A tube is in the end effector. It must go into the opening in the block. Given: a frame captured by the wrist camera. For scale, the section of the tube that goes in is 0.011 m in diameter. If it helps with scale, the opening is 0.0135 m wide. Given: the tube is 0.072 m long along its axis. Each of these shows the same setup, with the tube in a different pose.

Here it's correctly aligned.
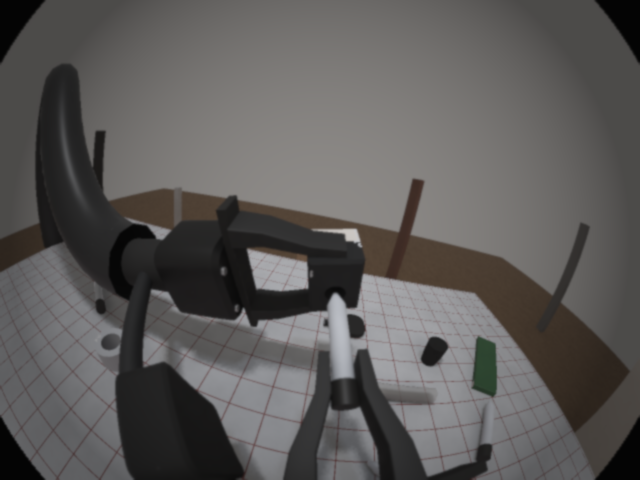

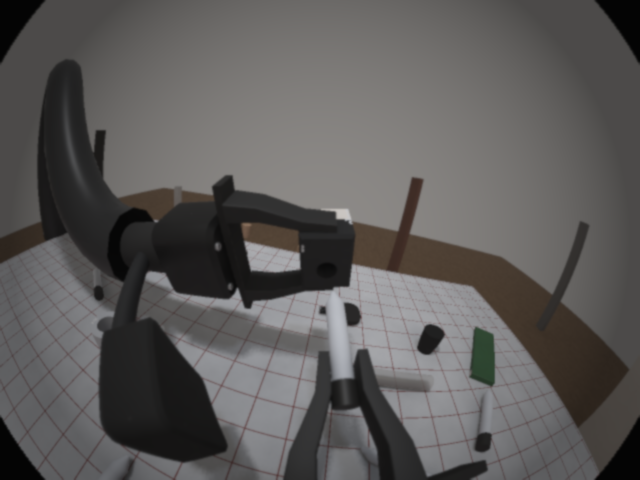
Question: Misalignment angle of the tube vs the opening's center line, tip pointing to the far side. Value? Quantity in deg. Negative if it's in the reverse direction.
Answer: -2
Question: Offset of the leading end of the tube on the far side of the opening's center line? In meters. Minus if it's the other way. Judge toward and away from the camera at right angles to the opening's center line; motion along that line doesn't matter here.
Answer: 0.0089
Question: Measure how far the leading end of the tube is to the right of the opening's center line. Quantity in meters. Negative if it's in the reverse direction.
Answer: 0.0030
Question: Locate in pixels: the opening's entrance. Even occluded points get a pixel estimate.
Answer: (326, 270)

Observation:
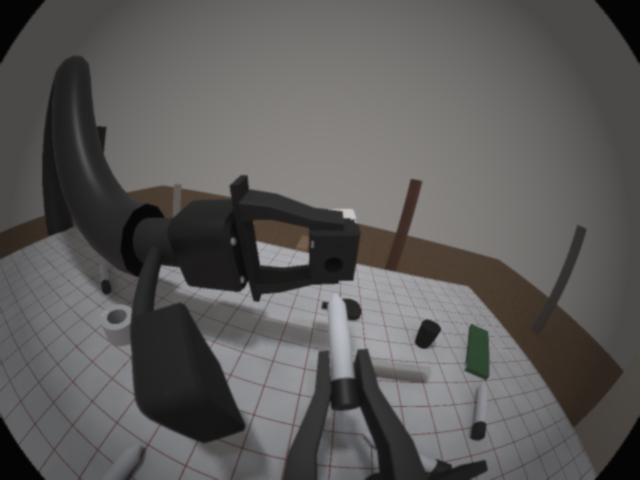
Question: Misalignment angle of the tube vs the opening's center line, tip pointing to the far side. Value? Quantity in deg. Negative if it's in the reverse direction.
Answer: 0
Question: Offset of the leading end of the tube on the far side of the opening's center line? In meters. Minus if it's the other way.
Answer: 0.0045
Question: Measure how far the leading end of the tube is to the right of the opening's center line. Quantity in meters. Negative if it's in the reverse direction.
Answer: -0.0008
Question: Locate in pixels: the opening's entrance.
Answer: (333, 265)

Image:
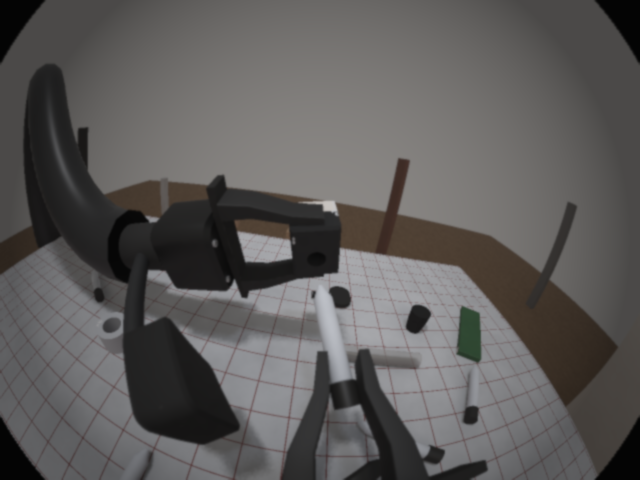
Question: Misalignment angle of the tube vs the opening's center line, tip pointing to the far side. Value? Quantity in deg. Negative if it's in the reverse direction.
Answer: -7
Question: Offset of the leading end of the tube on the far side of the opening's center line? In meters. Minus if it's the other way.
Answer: -0.0026
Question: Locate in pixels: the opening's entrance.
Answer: (316, 259)

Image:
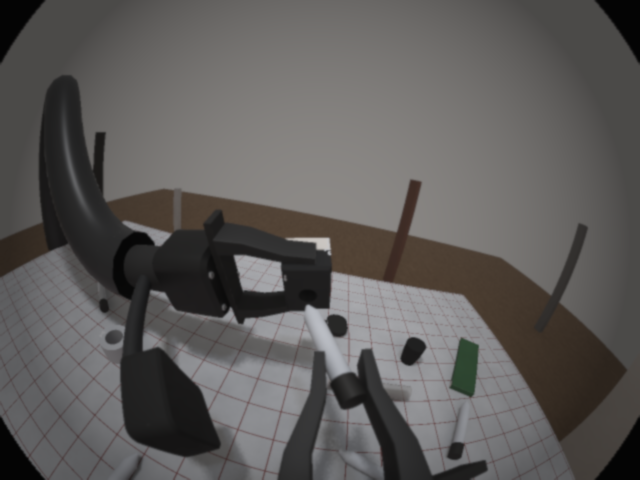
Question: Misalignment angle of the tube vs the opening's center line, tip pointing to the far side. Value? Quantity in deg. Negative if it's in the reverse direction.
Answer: 11
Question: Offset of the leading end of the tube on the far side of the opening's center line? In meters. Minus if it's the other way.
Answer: -0.0068
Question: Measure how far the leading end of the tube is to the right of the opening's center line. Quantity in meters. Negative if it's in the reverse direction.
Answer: 0.0002
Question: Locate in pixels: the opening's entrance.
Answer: (307, 295)

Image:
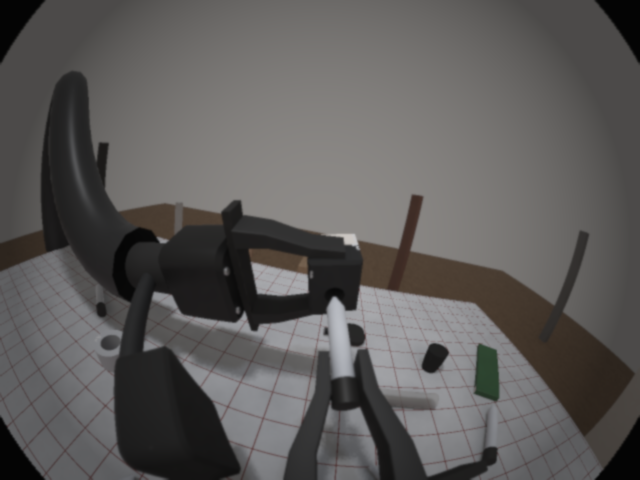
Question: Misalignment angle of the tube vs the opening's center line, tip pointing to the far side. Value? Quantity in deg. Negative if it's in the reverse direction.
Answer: 0
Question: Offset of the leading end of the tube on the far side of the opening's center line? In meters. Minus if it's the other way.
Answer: 0.0003
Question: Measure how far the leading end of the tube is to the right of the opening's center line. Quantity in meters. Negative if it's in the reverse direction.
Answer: -0.0003
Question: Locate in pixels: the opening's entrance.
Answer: (334, 295)

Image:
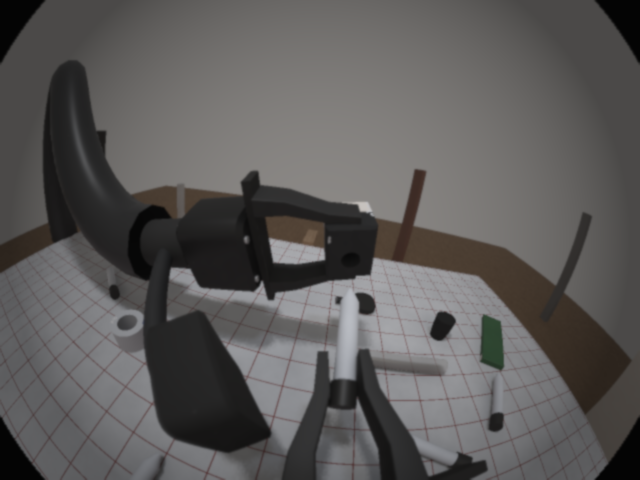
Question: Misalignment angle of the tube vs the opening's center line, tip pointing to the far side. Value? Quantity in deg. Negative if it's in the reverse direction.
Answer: -1
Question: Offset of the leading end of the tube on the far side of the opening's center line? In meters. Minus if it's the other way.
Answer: 0.0050
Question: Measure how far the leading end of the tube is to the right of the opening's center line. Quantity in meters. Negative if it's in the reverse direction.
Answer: -0.0038
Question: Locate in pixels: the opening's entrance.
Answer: (350, 260)
